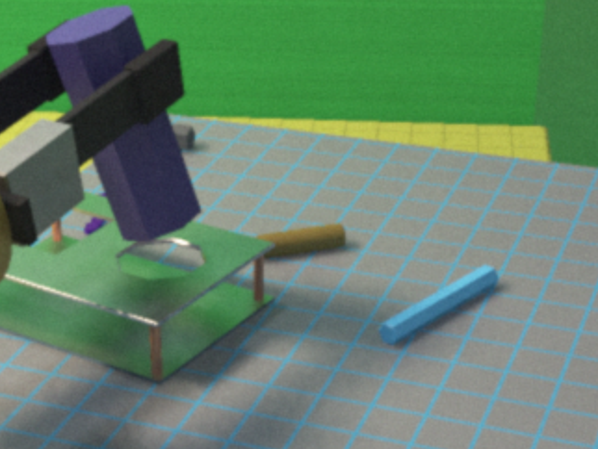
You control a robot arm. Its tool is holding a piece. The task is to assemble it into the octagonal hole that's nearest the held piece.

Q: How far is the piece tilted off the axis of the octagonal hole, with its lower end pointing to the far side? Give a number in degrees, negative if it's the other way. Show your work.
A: If it were straight, the piece would be seen about 65° from end-on
It's seen about 68° from end-on
Its upper end leans 68 - 65 = 3° to the far side, so its lower end points to the near side
Answer: -3
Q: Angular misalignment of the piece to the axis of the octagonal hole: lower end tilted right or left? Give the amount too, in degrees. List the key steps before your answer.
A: Lower end at (160, 220)
50 mm back along its center line: (123, 120)
If it were straight, that would be at (155, 116)
The difference has a component of 31.8 px left
At about 2.27 px/mm, that's 31.8 / 2.27 = 14.0 mm
Its upper end leans asin(14.0 / 50) = 16° that way, so its lower end points right
Answer: right, 16°
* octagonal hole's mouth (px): (160, 258)
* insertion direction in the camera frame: [0.02, 0.85, 0.53]
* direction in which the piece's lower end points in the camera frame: [0.31, 0.82, 0.49]
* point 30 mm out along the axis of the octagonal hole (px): (158, 198)
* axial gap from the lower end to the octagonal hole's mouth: 20.0 mm
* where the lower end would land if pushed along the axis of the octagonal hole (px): (161, 259)
